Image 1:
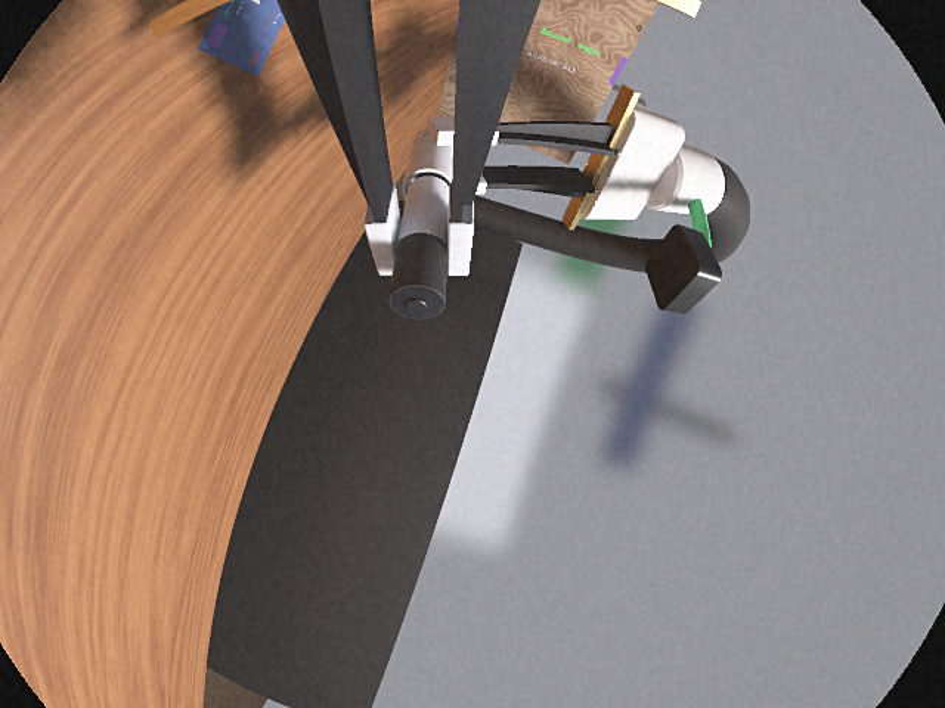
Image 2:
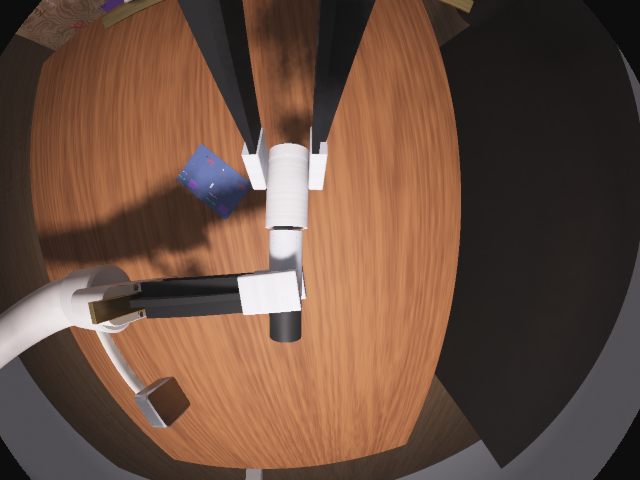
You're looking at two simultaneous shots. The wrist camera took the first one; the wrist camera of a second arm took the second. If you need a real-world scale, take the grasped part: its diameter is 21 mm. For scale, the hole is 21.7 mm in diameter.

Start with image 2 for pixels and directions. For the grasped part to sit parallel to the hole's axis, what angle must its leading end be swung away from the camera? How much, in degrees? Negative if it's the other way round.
0
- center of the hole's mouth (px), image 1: [428, 191]
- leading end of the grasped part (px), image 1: [428, 192]
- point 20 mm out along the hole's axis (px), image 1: [425, 214]
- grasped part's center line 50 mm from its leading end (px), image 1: [420, 263]
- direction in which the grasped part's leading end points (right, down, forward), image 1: [0.00, -0.90, 0.44]
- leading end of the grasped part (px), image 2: [286, 230]
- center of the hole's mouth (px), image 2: [286, 227]
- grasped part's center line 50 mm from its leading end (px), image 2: [285, 308]
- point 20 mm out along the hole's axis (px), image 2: [285, 259]
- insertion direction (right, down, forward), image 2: [0.02, -1.00, 0.01]
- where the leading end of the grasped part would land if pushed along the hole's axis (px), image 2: [286, 227]
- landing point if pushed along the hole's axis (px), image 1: [429, 190]
